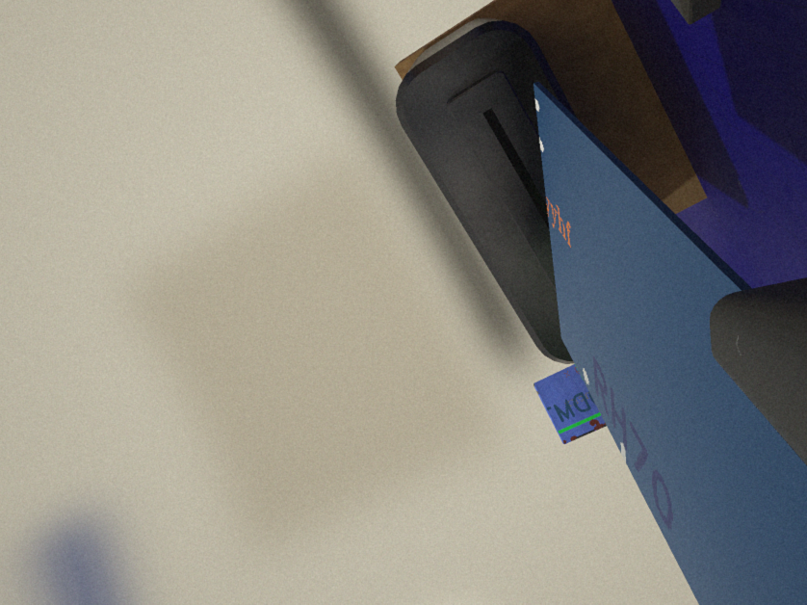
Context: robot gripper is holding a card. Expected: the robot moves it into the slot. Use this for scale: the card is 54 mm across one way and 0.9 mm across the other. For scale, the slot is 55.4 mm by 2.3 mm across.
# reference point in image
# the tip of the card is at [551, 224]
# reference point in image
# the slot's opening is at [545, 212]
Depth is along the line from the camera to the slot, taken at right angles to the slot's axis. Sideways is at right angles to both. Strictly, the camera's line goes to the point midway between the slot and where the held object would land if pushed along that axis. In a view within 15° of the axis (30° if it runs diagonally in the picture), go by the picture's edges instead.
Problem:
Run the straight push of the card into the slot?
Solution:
No. Swing the card's back end 4.2° left and 13.6° toward the camera, pivoting on its leading end. Roll it 19.5° counterclockwise, as seen from its back end. Move the card 9 mm away from the camera. Then push it straight in.
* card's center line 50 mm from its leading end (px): [679, 420]
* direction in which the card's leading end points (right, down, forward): [-0.09, -0.51, 0.86]
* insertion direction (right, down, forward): [0.08, -0.35, 0.93]
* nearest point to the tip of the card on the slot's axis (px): [569, 263]
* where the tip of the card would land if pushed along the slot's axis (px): [530, 180]
